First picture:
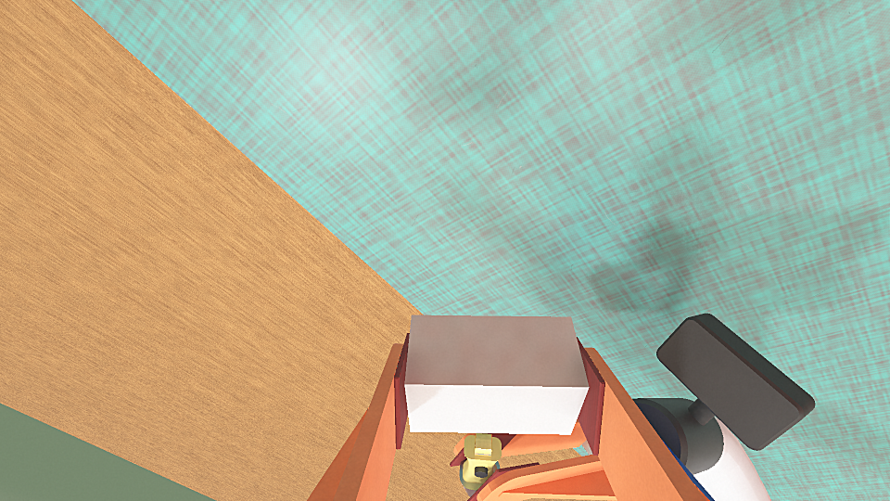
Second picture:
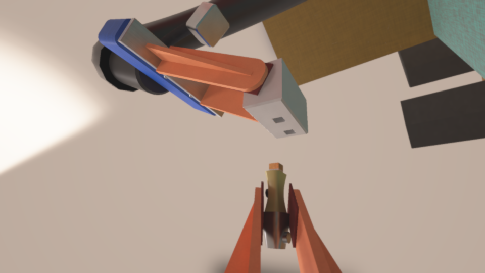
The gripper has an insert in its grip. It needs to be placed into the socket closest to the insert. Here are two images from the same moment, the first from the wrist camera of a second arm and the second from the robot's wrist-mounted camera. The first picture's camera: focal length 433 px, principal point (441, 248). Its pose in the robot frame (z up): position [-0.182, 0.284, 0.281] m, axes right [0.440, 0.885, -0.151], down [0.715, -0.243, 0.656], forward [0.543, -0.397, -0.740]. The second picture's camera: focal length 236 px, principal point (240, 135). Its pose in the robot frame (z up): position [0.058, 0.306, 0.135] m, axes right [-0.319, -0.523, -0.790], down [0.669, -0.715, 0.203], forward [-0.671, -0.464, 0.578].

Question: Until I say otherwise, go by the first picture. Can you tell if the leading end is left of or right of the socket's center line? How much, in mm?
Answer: Left, 2.4 mm
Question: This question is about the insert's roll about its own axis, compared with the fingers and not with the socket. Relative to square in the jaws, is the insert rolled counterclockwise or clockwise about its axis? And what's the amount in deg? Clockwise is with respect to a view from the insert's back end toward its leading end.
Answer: Counterclockwise, 31°
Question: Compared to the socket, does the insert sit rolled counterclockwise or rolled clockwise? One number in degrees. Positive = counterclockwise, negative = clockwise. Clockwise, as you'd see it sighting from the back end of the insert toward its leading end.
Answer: 4
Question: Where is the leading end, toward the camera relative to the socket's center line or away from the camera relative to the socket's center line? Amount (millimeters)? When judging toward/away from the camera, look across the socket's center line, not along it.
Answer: Toward, 3.5 mm
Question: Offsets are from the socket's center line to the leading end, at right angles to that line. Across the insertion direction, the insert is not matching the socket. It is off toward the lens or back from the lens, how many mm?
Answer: Toward the lens, 3.5 mm.
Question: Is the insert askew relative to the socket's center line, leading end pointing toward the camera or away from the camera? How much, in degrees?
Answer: 0°
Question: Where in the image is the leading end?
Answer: (483, 441)
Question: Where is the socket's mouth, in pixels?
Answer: (496, 394)
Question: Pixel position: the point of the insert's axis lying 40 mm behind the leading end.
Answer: (478, 482)
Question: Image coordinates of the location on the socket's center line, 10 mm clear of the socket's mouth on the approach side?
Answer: (494, 409)
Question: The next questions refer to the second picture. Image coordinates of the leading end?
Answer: (276, 164)
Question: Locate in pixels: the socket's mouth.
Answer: (278, 120)
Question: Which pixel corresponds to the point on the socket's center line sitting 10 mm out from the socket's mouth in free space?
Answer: (278, 134)
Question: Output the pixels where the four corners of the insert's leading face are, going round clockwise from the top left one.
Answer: (269, 163), (278, 162), (283, 165), (273, 166)
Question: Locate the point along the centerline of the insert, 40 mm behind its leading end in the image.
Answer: (275, 236)
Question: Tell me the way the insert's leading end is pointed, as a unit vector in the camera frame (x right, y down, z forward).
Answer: [0.06, -0.91, 0.40]
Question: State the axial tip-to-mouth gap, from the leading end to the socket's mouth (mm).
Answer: 28.1 mm
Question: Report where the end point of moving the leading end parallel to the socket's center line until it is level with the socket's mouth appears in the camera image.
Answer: (276, 123)
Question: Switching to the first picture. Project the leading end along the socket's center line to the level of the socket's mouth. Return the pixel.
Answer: (487, 402)
